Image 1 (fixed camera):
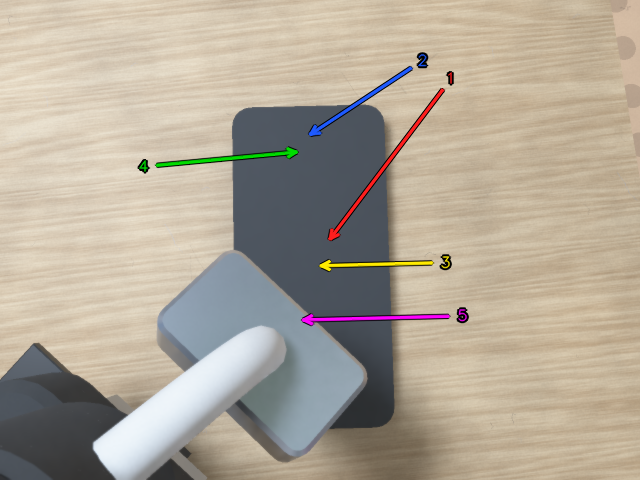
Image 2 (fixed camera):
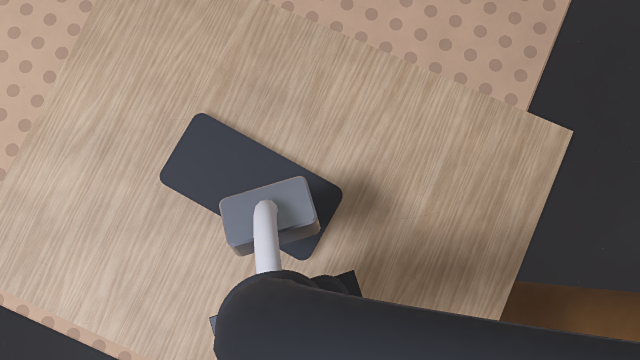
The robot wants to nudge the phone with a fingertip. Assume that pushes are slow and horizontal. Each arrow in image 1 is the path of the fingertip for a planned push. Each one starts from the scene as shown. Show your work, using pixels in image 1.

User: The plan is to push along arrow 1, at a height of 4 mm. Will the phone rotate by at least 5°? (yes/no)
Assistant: Center of mass: [311, 264]
Path: [442, 90] to [330, 238]
The line of the push goes through the center of mass.
The fingertip meets that side 52° from head-on, so it slides along it, and the force ends up right of the center of mass.
That turns it counterclockwise.
Answer: yes

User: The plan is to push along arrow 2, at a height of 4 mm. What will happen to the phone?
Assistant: Center of mass: [311, 264]
Path: [410, 68] to [310, 134]
Looking along the push, its line passes 48 mm right of the center of mass.
Pushing on the right turns it counterclockwise.
Answer: It slides, and turns counterclockwise by about 15° (seen from above).
